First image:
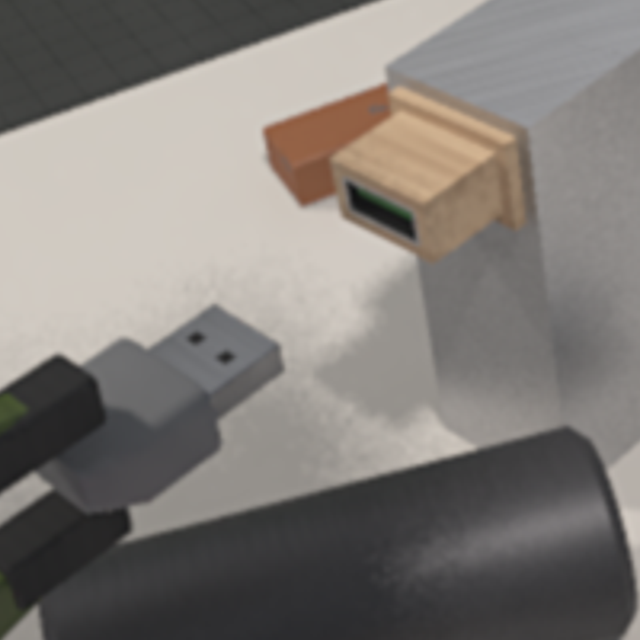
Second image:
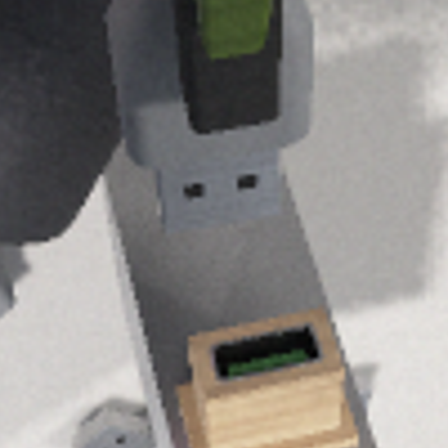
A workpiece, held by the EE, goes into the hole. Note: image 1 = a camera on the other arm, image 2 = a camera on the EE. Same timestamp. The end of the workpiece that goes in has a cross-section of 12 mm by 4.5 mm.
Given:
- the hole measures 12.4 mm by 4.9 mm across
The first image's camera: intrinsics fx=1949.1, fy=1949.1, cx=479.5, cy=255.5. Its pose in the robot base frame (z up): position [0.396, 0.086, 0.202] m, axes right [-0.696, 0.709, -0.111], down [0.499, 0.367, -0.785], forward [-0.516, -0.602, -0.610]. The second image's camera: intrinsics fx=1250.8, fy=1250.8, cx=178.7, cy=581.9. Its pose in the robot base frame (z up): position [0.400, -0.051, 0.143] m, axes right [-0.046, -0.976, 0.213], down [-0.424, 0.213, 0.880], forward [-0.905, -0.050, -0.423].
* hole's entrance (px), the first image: (381, 210)
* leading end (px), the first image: (250, 336)
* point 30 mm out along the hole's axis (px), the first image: (203, 335)
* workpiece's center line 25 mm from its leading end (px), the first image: (84, 454)
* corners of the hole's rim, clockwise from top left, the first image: (345, 179), (412, 212), (417, 243), (350, 209)
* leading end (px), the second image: (219, 209)
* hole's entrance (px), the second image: (265, 353)
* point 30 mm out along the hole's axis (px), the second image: (264, 176)
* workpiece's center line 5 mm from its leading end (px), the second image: (217, 174)
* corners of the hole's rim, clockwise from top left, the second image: (211, 348), (310, 326), (320, 358), (220, 380)
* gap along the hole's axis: 26.7 mm
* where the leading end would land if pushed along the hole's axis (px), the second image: (227, 360)
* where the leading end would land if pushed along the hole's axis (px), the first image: (407, 224)
